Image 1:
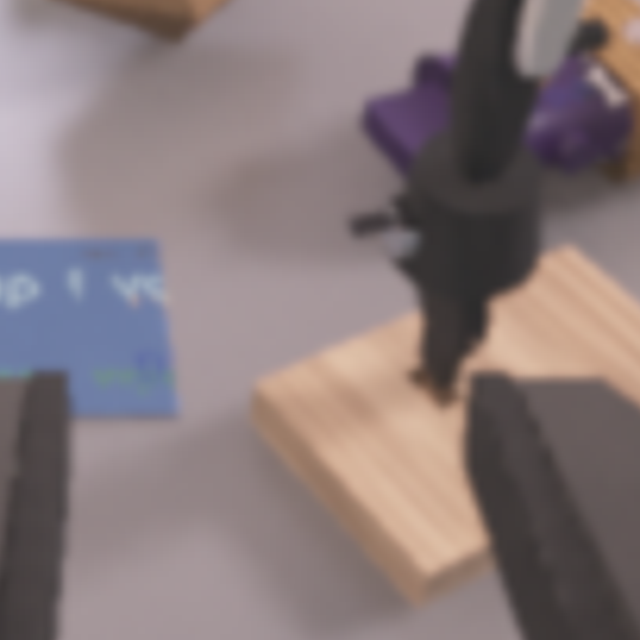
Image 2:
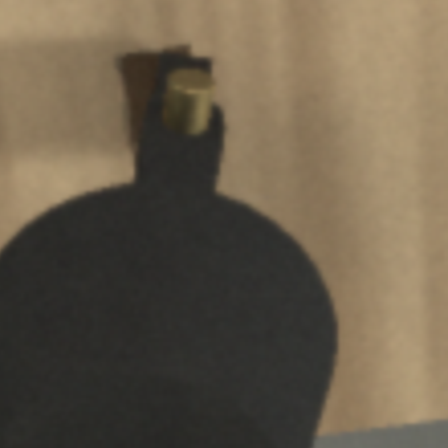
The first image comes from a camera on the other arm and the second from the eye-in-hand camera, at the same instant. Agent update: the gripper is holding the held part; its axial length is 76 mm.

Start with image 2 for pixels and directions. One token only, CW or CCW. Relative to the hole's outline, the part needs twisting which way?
CCW
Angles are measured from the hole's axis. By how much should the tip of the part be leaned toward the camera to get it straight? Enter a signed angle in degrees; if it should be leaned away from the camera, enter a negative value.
-2.7°
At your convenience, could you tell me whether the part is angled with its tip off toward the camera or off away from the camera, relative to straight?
Toward
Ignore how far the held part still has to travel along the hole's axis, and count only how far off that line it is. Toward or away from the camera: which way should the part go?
Away from the camera
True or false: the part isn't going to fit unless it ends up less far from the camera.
False
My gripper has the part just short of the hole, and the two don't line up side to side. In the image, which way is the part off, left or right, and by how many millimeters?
Right, 1.1 mm
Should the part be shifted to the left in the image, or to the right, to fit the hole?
It should be shifted to the left.
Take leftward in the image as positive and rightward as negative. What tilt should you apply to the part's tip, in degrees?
5.3°
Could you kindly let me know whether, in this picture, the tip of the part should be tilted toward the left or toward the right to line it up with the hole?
The tip should be tilted toward the left.
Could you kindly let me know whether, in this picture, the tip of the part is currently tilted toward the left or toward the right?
The tip is tilted toward the right.
